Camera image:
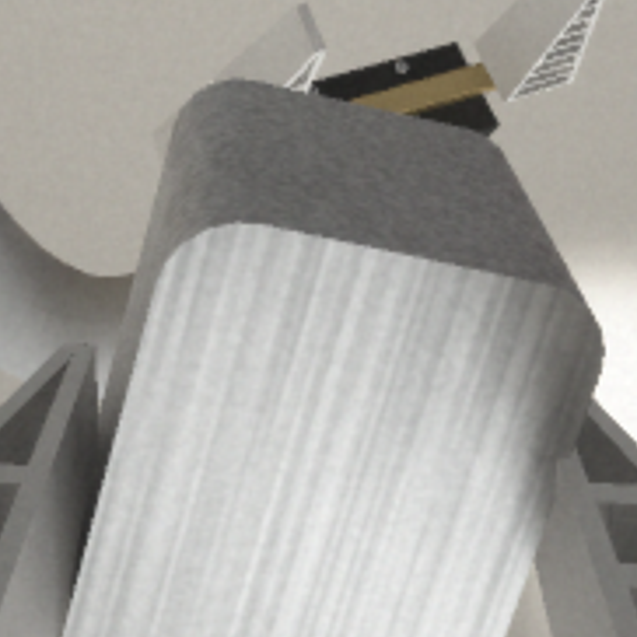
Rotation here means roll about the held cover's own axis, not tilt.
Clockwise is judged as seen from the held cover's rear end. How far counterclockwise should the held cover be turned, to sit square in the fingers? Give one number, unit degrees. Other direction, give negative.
+15
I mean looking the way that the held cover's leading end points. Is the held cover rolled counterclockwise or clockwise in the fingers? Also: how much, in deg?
15° clockwise
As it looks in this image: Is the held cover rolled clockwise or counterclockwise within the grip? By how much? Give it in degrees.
15° clockwise
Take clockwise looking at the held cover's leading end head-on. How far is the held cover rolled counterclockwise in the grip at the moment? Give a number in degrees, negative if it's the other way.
+15
